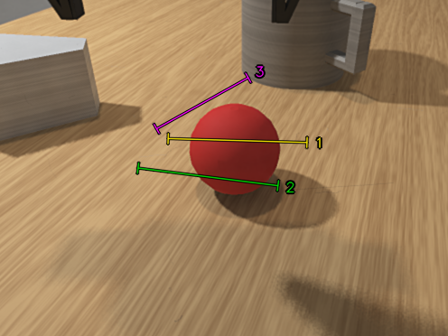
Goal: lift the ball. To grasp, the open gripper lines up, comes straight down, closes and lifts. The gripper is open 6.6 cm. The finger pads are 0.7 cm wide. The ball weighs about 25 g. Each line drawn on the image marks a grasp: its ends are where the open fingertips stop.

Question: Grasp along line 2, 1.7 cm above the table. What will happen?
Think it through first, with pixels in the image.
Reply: Open fingertips: [138, 168] and [277, 185]
Way in: clear.
The fingers overlap it by 2.0 cm from their tips.
They only catch its edge, so the first finger pushes it aside.
Answer: A finger catches its edge, and pushes it aside.
